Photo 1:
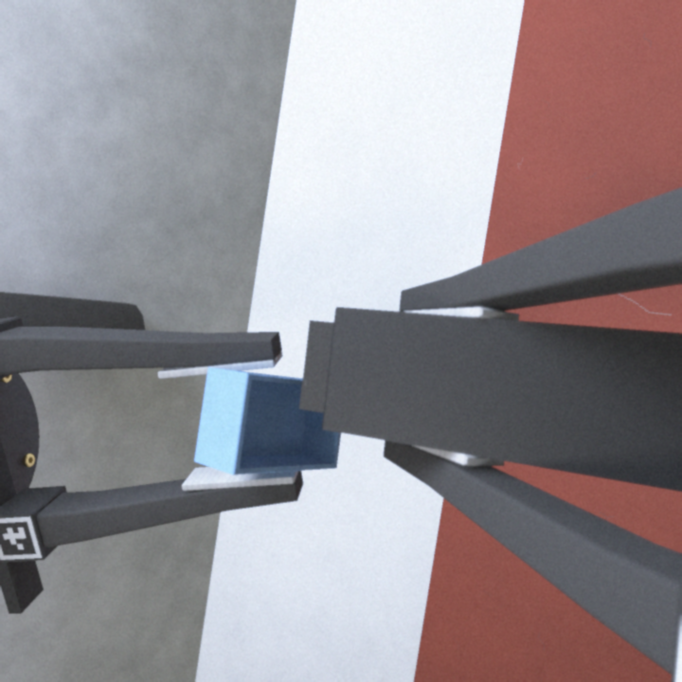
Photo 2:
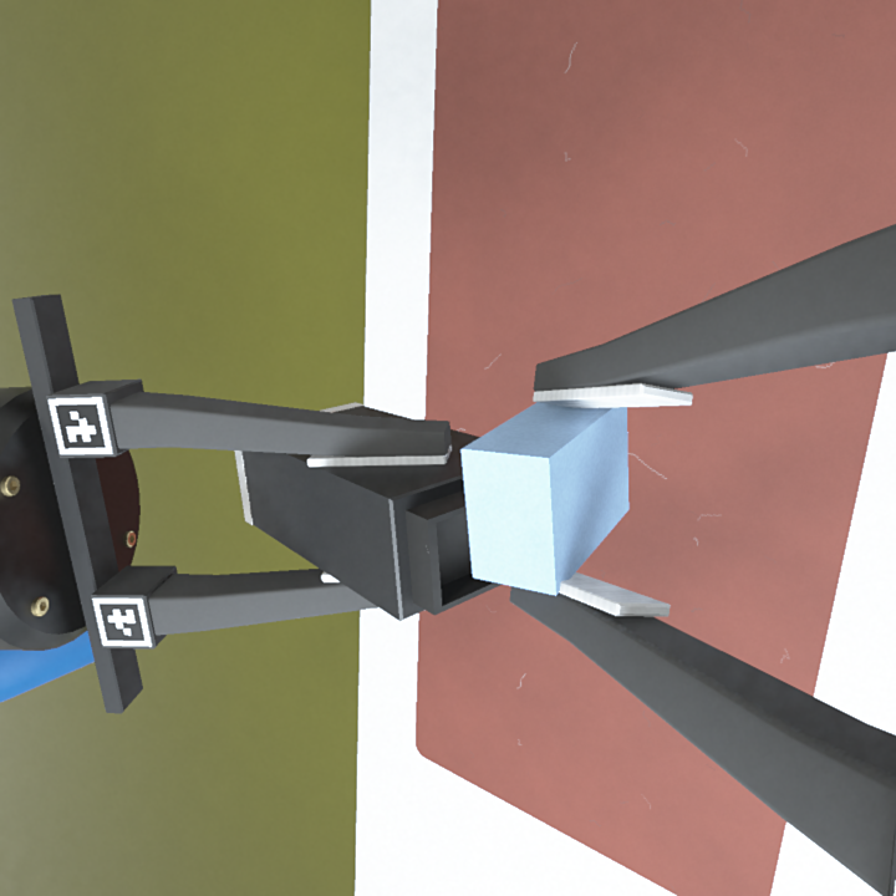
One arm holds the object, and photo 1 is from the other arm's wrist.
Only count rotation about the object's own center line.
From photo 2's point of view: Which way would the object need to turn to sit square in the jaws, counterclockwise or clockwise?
clockwise
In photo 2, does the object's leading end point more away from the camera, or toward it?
away
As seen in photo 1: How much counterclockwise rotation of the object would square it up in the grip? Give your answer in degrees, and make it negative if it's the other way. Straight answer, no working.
22
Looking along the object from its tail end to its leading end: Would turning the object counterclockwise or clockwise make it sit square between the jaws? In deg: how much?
clockwise, 22°
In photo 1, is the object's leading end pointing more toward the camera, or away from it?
toward
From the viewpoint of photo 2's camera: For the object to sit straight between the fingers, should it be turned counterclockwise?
no
